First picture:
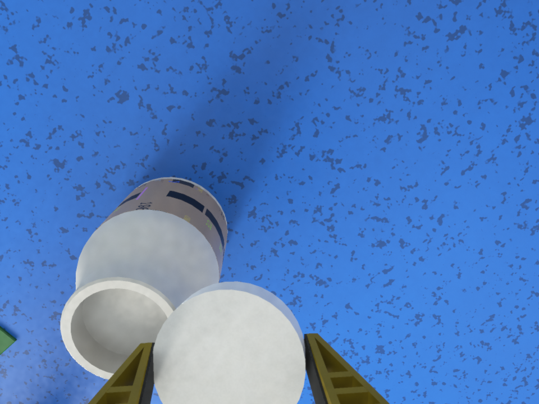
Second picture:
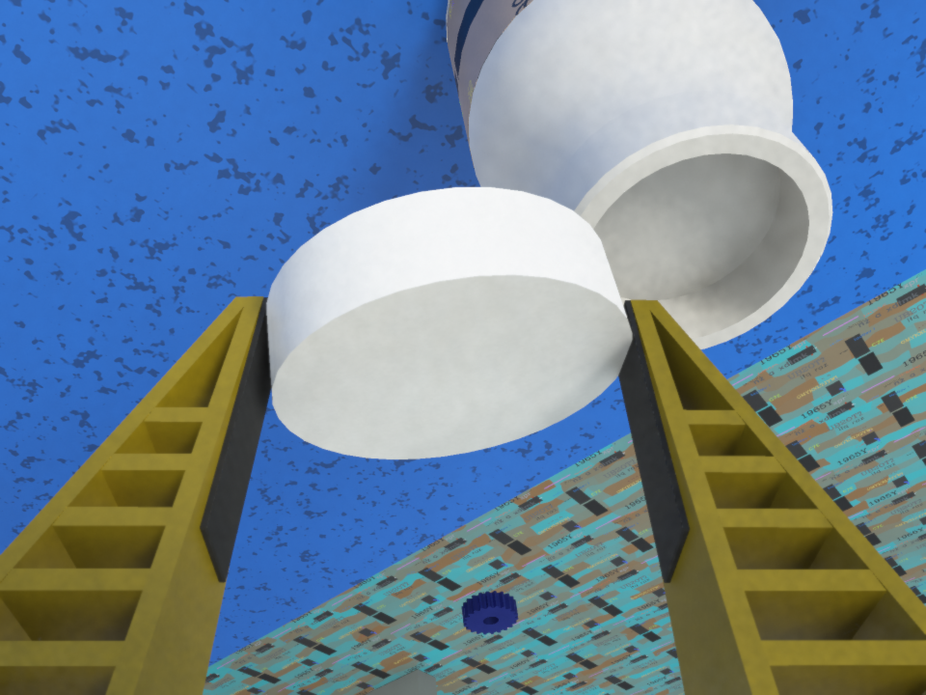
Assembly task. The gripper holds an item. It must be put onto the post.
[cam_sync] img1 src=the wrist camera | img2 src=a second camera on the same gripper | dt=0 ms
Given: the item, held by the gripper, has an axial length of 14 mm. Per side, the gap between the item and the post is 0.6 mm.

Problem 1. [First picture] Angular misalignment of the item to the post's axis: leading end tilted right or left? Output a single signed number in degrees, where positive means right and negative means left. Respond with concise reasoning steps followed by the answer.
Leading end at (234, 351)
10 mm back along its center line: (229, 362)
If it were straight, that would be at (232, 369)
The difference has a component of 4.9 px left
At about 2.89 px/mm, that's 4.9 / 2.89 = 1.7 mm
Its tail end leans asin(1.7 / 10) = 10° that way, so its leading end points right
=> 10
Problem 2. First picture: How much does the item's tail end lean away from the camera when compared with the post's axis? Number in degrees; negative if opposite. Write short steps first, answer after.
Leading end at (234, 351)
10 mm back along its center line: (229, 362)
If it were straight, that would be at (232, 369)
The difference has a component of 6.1 px toward the camera
At about 2.48 px/mm, that's 6.1 / 2.48 = 2.5 mm
Its tail end leans asin(2.5 / 10) = 14° that way, so its leading end points away from the camera
=> -14
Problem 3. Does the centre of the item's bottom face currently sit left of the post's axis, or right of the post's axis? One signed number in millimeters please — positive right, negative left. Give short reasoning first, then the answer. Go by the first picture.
Leading end at (234, 351), post at (121, 333)
Gap along the axis ≈ 10.6 mm
Pushed straight on, it lands at (235, 335)
Its miss has a component of 110.2 px right
Scale that way ≈ 2.61 px/mm
Offset = 110.2 / 2.61 = 42.2 mm
=> 42.2
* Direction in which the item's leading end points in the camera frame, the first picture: [0.07, -0.02, 1.00]
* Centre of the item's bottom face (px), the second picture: (440, 303)
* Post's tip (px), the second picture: (694, 256)
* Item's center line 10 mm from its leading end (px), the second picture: (451, 359)
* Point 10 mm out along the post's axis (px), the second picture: (713, 293)
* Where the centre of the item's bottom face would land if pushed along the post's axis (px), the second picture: (435, 262)
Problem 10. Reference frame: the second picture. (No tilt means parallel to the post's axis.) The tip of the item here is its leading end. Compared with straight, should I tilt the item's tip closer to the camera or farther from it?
Farther from the camera.
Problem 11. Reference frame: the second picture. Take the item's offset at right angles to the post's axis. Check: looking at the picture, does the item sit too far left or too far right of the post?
Too far left
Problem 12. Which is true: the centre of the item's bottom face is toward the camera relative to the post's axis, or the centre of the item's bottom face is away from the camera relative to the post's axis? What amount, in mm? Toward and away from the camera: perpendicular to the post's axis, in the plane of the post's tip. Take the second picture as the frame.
Toward, 16.4 mm
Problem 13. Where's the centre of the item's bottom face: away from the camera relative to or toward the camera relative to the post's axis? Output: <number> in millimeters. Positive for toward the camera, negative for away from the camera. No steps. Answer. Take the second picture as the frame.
16.4
